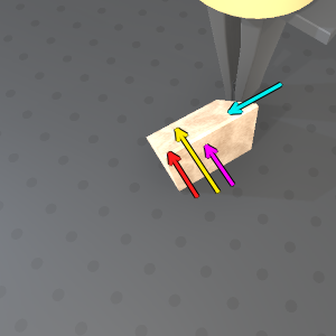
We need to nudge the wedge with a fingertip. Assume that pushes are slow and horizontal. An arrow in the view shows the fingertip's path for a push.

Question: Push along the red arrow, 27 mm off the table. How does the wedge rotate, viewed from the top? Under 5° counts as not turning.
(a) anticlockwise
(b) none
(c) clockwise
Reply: c
